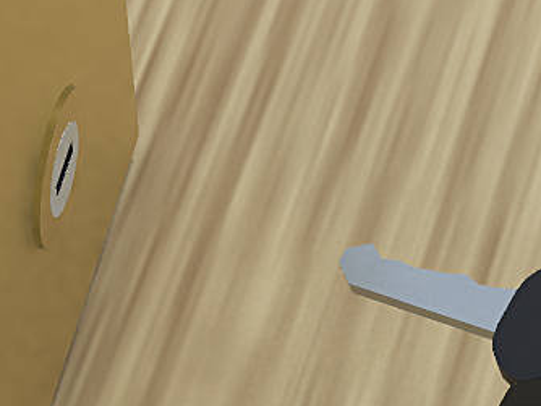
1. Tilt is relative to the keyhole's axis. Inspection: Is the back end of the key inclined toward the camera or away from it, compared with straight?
The back end is inclined 19° toward the camera.

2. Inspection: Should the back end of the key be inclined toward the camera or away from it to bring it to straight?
The back end should be inclined 19° away from the camera.

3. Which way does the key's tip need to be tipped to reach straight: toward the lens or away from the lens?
Toward the lens, by 19°.

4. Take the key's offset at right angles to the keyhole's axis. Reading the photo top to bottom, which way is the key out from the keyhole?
Toward the bottom

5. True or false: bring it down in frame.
False

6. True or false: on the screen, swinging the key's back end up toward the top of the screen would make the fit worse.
False

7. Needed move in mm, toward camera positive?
-2.9 mm
